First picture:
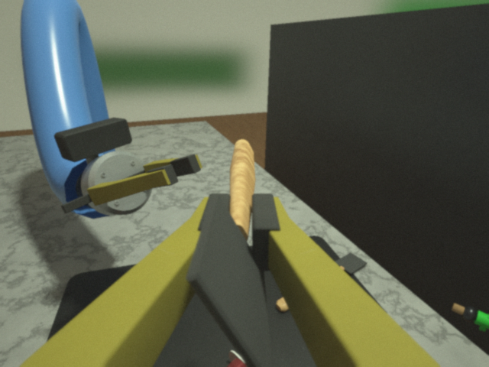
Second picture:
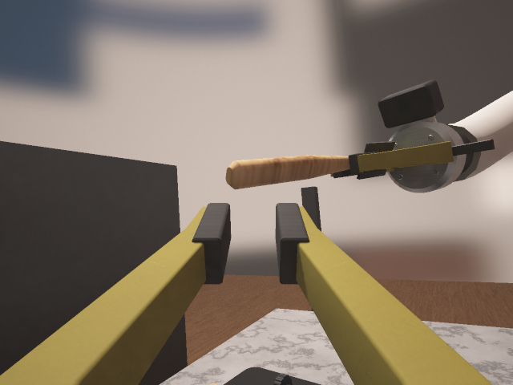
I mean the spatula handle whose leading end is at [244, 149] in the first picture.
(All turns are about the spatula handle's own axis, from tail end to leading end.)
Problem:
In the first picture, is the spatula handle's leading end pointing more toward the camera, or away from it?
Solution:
Away

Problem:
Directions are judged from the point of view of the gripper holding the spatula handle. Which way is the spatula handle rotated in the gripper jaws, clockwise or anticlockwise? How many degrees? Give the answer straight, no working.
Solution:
Anticlockwise, 28°

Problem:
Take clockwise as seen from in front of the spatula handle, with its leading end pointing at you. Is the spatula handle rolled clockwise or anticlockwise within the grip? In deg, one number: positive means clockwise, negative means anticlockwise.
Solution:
28
